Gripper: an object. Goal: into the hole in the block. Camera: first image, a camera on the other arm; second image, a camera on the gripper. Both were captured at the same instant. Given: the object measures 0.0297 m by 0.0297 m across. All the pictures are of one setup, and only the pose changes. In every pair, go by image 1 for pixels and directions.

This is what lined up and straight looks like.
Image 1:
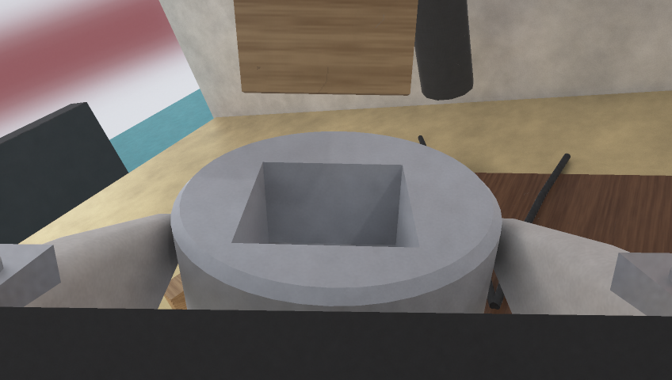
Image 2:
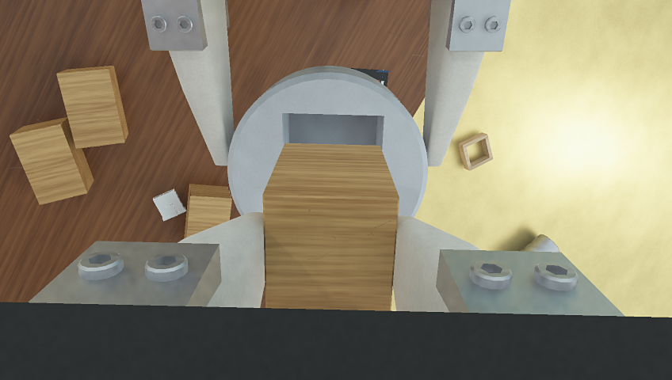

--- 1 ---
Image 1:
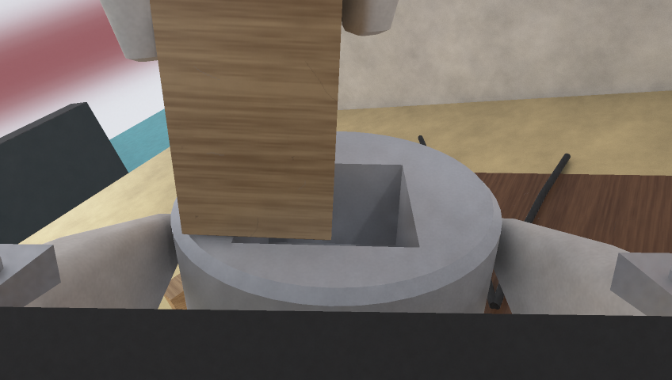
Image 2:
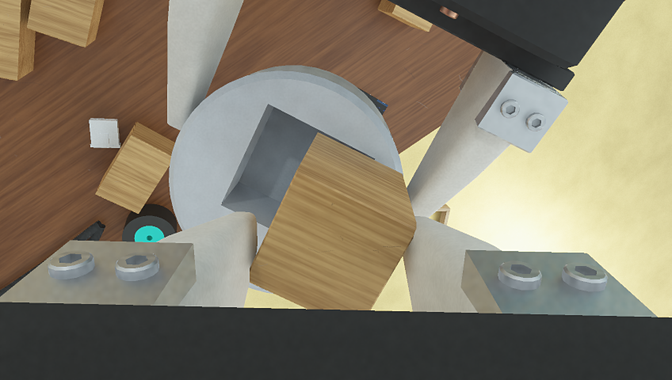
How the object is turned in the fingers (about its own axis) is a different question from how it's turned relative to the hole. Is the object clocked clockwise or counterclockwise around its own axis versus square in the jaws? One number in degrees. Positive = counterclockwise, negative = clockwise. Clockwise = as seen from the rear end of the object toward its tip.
-24
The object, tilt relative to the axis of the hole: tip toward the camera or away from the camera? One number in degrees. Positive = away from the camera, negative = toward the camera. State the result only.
0
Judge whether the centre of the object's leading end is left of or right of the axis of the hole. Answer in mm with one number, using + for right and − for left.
-14
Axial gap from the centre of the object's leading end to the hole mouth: 1 mm

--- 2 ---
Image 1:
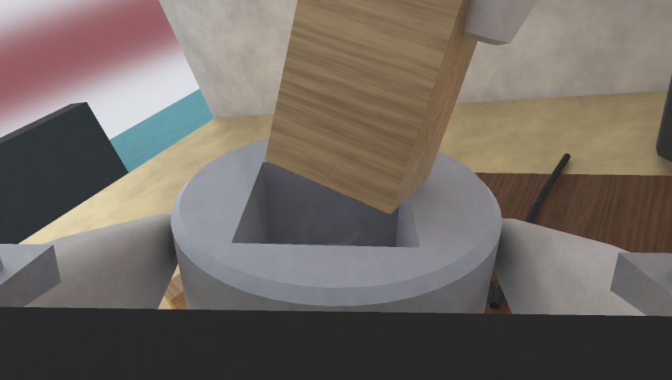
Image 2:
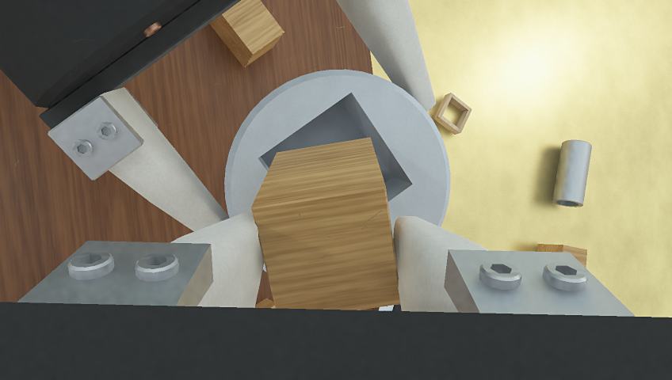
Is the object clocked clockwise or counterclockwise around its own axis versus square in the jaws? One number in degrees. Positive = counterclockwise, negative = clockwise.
11
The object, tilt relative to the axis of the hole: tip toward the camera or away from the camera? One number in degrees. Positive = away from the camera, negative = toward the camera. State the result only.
-5
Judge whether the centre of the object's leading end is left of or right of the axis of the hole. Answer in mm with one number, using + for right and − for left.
5
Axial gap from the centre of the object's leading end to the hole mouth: 6 mm

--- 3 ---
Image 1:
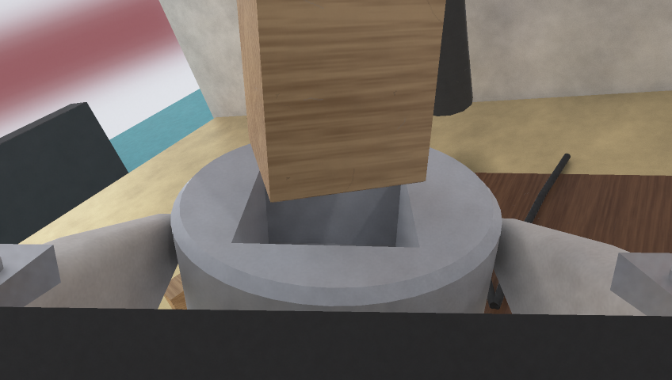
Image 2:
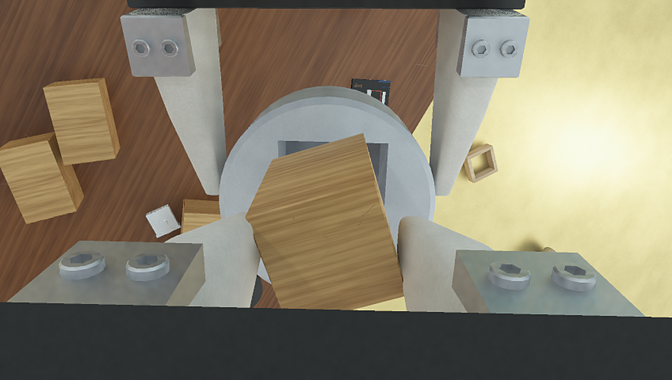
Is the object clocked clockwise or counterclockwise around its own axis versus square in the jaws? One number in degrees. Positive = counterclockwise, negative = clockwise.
18
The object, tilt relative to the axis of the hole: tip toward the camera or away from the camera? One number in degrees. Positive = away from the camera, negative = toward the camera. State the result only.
0
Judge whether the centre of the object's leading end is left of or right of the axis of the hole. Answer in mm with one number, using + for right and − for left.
0
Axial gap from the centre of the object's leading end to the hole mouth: 13 mm

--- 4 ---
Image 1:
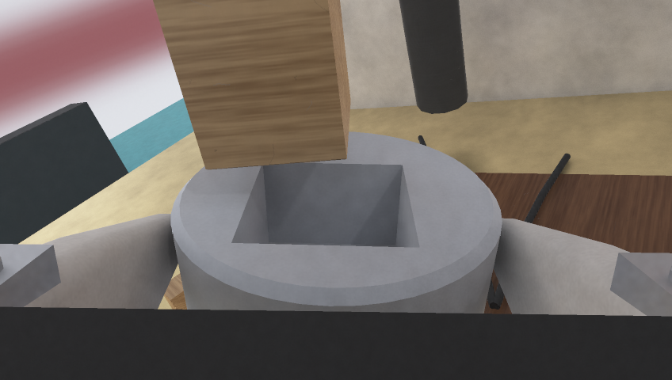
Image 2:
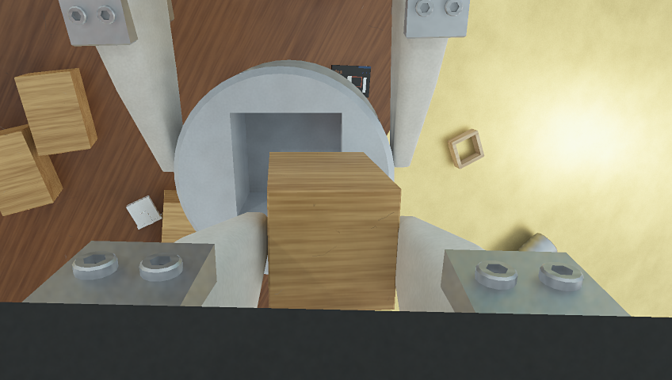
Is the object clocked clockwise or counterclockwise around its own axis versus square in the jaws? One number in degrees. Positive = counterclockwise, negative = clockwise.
0
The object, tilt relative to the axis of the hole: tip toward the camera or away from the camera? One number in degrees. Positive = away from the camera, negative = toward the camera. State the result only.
4
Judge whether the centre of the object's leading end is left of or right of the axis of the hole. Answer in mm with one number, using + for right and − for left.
-10
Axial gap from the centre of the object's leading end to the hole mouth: 14 mm
